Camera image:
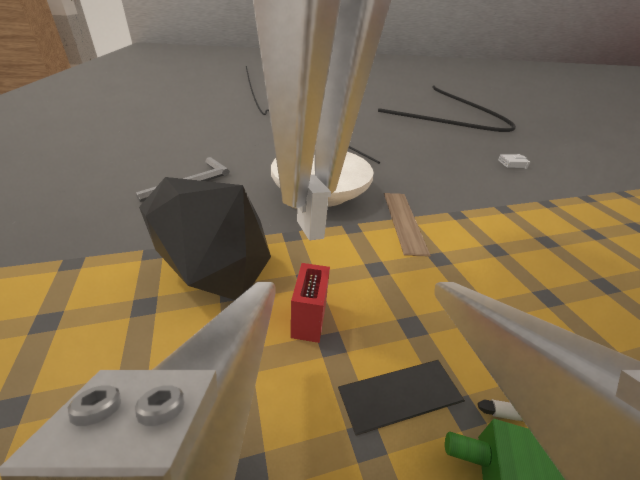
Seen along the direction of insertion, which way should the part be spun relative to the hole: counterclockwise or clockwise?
It should be spun clockwise.
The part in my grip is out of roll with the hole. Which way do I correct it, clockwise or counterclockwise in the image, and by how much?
Clockwise, by 27°.
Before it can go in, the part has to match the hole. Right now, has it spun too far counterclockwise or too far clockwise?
counterclockwise
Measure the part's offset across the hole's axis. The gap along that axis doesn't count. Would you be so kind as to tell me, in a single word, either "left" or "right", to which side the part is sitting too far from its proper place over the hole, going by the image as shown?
left
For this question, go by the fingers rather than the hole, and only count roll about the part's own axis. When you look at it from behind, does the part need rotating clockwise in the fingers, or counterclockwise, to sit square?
counterclockwise
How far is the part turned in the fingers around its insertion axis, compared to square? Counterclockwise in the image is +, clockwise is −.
-32°
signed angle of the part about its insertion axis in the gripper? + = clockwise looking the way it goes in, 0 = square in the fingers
+32°
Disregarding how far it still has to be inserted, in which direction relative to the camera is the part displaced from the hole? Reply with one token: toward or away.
away
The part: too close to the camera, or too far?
Too far
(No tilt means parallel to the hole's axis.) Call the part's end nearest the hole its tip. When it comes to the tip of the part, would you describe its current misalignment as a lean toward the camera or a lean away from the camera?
Toward
